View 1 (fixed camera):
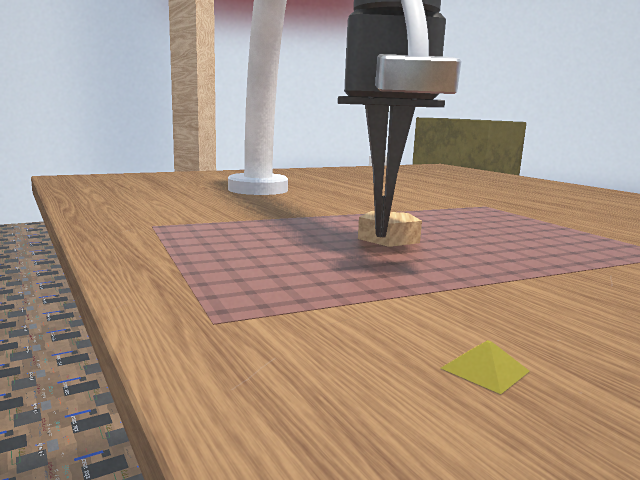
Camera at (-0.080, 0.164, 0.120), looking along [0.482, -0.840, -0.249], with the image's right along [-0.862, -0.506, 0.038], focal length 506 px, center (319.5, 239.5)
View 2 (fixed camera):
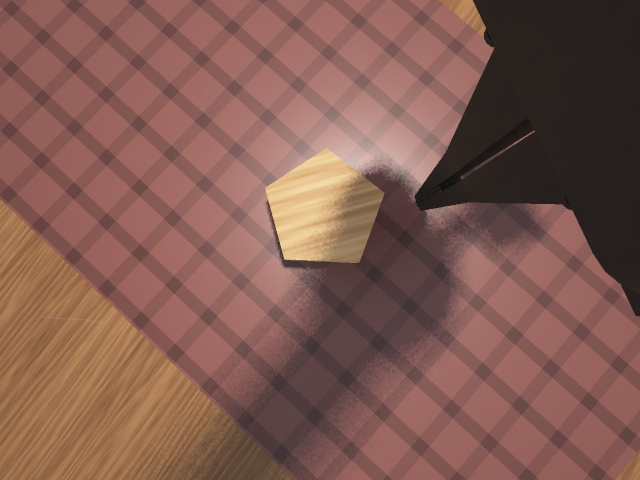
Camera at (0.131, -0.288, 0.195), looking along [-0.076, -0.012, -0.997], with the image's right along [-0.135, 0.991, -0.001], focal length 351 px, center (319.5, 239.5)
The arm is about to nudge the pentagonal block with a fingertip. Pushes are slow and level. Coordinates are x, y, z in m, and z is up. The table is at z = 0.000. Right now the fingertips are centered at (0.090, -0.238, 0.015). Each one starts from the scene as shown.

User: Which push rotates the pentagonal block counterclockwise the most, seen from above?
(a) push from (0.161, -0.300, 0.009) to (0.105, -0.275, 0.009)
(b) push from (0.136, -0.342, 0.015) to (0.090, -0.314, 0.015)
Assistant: (a)

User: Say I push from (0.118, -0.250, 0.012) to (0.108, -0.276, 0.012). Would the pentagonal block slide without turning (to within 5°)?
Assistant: Yes

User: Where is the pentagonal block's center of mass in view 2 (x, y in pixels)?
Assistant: (323, 213)
